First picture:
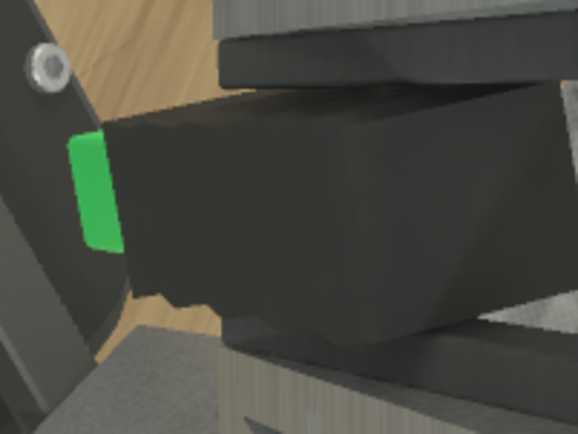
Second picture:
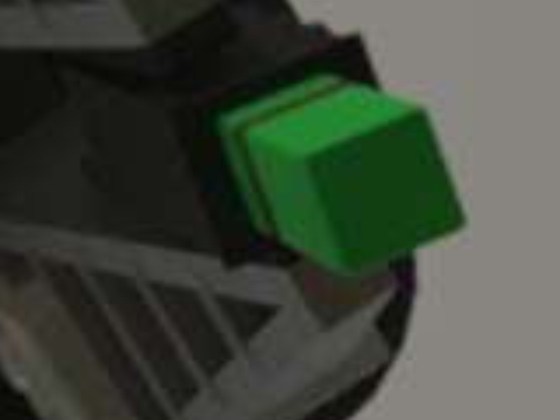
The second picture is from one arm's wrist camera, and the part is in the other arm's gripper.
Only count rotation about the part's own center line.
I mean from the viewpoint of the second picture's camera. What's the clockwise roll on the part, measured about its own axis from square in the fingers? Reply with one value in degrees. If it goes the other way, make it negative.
10

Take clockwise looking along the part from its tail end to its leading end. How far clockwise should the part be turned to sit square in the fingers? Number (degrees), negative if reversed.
10

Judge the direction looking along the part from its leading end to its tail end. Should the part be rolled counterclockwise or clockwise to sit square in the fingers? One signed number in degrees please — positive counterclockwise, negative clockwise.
10

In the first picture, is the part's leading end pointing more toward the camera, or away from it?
Away
